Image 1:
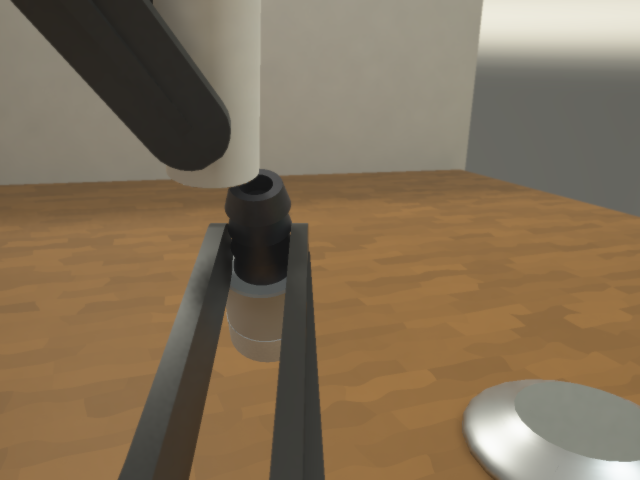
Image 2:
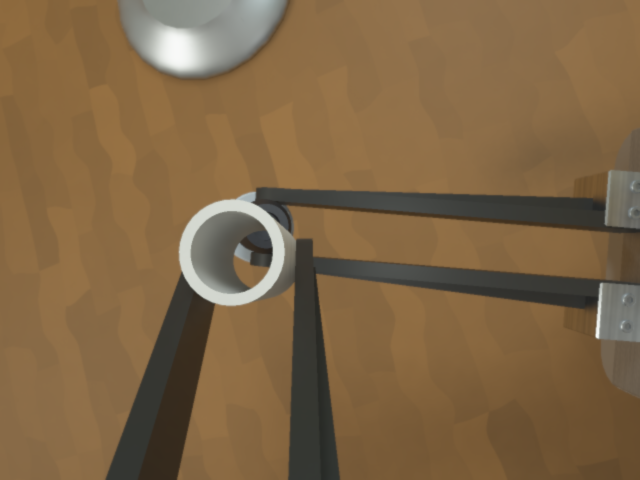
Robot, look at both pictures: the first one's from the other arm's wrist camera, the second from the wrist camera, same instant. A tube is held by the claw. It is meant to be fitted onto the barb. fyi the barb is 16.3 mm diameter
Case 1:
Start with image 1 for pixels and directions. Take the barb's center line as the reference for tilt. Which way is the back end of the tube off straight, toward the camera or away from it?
Away from the camera, by 12.9°.
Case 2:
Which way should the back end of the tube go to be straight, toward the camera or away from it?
Toward the camera, by 12.9°.
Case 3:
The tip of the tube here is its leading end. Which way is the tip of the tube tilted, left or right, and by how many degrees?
Left, 6.0 degrees
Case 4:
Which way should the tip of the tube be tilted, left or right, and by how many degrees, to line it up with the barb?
Right, 6.0 degrees
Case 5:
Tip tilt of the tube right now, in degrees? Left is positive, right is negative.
+6.0°
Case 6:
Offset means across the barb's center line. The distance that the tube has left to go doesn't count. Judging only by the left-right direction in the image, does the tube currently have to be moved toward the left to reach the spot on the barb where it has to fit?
No
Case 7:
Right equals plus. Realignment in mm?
9.5 mm
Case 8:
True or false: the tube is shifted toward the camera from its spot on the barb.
False
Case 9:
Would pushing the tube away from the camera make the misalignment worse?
Yes
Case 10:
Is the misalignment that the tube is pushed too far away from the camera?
Yes
